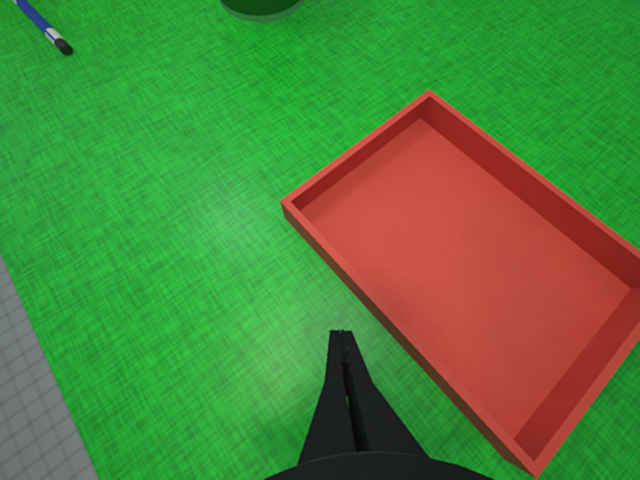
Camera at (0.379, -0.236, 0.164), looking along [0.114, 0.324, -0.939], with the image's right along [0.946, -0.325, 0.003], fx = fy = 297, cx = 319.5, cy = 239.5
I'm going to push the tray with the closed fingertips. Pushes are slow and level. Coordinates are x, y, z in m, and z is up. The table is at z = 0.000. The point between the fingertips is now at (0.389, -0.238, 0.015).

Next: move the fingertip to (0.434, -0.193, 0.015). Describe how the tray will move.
It slides, and turns clockwise by about 20° (seen from above).
